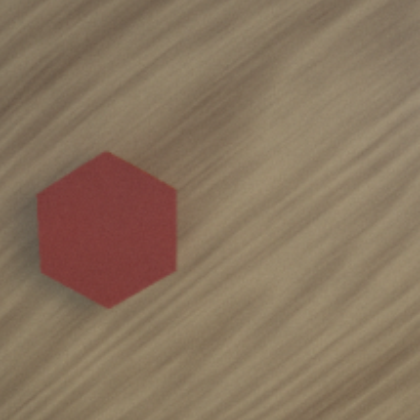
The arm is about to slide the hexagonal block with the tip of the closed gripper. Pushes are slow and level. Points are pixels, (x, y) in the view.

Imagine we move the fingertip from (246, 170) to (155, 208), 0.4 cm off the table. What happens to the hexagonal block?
It slides along with almost no turn.
